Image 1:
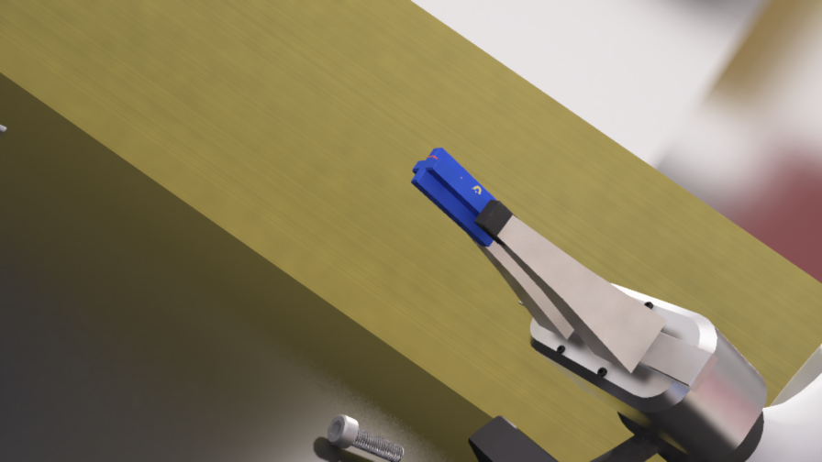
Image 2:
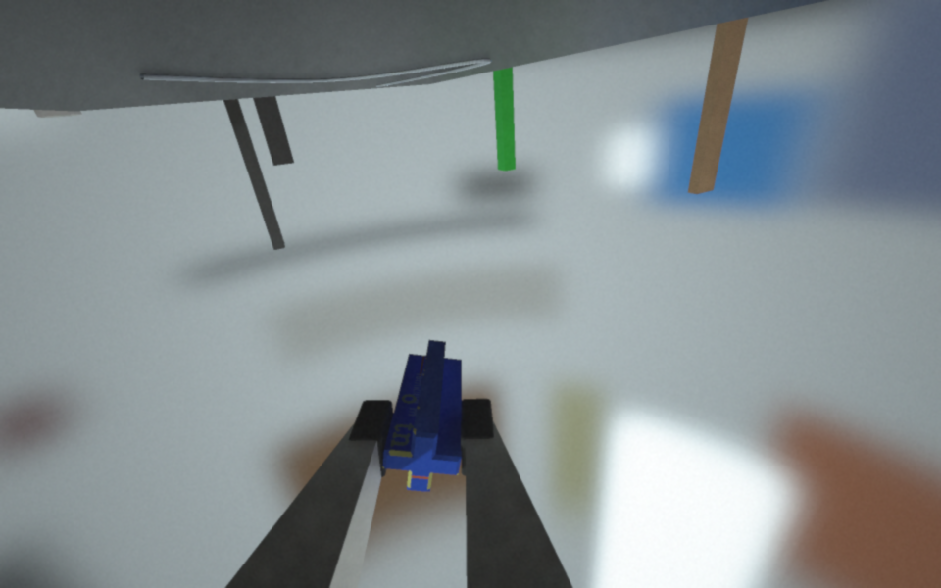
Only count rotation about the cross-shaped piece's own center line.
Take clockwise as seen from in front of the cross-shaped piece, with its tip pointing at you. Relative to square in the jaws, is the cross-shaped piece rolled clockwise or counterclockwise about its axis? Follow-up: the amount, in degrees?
8.1 degrees counterclockwise
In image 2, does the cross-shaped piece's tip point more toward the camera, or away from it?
away
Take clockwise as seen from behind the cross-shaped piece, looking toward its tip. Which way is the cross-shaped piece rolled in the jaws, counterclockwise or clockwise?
clockwise
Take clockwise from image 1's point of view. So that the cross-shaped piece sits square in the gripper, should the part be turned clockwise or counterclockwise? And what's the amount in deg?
8.1 degrees clockwise
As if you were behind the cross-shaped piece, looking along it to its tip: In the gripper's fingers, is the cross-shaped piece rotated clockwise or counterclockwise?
clockwise
